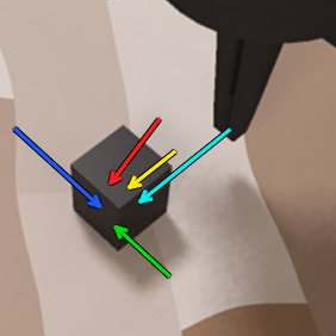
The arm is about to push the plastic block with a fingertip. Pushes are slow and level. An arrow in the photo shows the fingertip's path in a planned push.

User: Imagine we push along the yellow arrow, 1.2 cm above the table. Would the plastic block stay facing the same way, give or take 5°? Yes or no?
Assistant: Yes

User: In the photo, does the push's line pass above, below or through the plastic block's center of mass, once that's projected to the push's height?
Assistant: Through it

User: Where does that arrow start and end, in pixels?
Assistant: From (174, 151) to (129, 187)
